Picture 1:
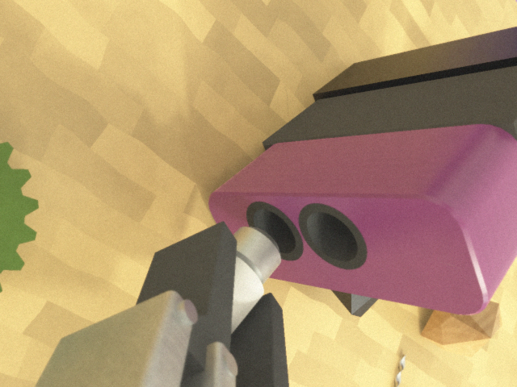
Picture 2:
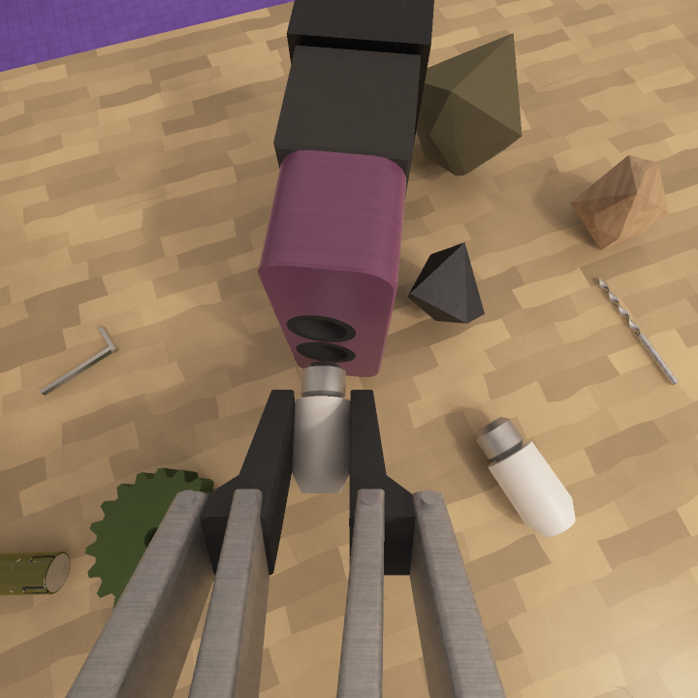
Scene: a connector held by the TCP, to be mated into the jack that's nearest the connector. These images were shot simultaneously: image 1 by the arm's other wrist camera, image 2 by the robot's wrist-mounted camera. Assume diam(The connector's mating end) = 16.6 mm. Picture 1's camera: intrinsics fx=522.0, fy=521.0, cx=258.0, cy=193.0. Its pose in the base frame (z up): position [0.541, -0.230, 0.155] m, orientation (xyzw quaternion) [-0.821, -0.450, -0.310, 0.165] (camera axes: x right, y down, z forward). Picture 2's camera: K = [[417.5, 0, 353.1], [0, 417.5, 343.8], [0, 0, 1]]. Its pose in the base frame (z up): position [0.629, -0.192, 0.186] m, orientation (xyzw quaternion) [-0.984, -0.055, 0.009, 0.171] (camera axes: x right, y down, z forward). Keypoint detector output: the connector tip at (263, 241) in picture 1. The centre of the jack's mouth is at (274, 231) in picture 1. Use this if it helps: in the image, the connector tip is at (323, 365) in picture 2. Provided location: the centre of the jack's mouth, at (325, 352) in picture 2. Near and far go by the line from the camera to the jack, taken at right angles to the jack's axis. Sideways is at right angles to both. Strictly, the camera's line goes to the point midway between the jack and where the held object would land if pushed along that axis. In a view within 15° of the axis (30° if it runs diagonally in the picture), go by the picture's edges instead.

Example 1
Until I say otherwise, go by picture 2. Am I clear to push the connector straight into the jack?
Not yet. Swing the connector's back end 6° left, pivoting on its leading end. Then push it straight in.

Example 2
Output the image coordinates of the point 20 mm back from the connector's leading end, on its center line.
(322, 418)

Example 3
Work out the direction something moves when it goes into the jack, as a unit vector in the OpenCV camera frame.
[0.11, -0.94, 0.34]

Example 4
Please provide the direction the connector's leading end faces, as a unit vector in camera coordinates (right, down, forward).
[0.00, -0.94, 0.33]

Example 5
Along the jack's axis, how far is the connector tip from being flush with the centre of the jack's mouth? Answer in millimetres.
5.2 mm

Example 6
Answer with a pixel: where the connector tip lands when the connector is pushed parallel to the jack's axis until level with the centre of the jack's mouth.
(325, 352)

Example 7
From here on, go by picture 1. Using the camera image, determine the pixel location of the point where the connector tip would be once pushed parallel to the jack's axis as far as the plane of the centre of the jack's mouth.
(273, 231)

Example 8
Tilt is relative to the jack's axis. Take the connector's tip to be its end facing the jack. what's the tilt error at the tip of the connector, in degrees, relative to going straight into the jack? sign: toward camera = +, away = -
+3°
